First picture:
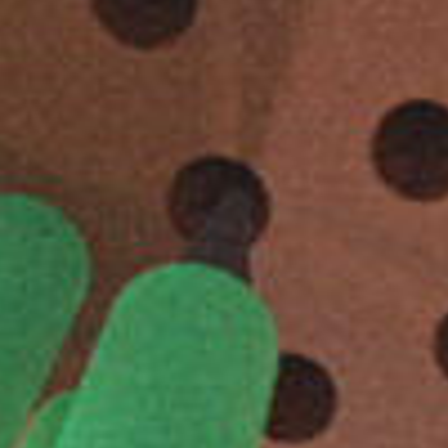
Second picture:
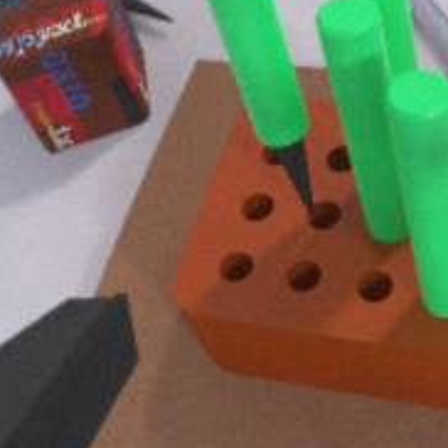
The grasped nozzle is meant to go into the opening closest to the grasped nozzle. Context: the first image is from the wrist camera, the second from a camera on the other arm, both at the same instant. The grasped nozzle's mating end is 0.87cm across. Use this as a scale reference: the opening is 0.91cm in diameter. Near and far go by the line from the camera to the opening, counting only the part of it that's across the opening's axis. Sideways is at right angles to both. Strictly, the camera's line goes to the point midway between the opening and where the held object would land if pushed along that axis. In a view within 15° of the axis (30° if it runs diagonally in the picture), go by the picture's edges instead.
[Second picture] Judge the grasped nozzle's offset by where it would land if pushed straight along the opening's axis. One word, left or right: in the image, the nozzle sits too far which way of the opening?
left
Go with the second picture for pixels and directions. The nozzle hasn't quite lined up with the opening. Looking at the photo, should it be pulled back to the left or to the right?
It should be pulled back to the right.
